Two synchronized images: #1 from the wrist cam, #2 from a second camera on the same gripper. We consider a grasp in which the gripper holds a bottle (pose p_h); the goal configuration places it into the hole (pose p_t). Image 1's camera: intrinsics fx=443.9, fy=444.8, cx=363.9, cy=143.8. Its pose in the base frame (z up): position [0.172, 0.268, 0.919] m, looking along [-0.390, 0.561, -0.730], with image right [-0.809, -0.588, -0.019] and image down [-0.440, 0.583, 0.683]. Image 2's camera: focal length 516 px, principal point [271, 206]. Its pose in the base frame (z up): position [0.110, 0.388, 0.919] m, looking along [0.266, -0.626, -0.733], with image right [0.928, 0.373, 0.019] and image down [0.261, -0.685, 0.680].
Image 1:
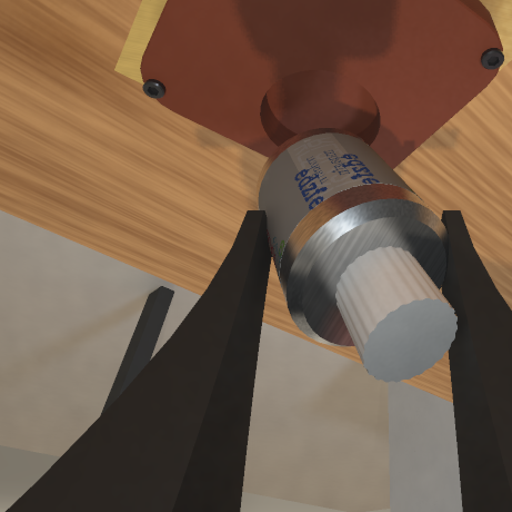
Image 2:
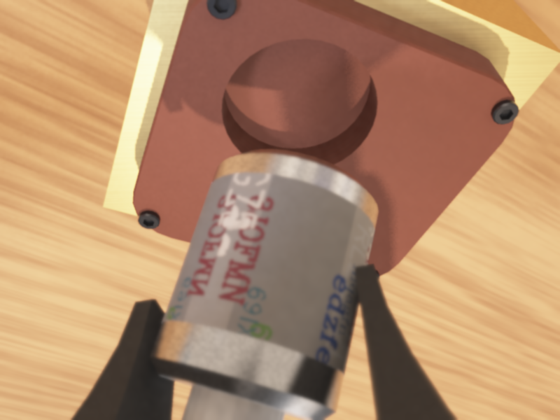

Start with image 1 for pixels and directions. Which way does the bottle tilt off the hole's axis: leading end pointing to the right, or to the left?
left

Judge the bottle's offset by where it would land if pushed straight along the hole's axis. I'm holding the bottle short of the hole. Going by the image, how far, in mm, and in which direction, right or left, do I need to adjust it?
1.6 mm, left

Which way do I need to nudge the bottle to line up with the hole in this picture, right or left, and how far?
Left, 1.6 mm

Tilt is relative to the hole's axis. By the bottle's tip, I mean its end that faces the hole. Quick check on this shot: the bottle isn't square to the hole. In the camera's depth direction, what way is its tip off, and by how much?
Away from the camera, 23.1°

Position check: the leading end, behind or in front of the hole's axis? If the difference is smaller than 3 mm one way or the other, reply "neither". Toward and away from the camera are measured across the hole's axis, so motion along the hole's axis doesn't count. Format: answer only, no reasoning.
neither

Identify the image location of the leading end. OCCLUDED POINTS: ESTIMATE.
[318, 183]

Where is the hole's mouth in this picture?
[320, 120]

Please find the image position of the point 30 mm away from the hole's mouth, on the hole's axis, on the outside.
[307, 210]

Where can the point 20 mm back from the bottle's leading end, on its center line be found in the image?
[346, 231]

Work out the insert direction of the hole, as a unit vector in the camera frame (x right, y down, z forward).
[0.02, -0.68, 0.73]

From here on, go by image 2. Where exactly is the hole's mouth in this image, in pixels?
[299, 112]

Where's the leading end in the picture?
[297, 187]

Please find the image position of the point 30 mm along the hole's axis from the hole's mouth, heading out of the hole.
[310, 213]

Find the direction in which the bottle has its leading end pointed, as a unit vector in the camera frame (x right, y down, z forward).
[0.27, -0.89, 0.37]

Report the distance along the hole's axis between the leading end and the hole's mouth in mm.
22.7 mm

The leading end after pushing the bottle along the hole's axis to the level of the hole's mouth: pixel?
[291, 115]

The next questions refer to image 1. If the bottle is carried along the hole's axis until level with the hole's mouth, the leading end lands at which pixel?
[326, 120]
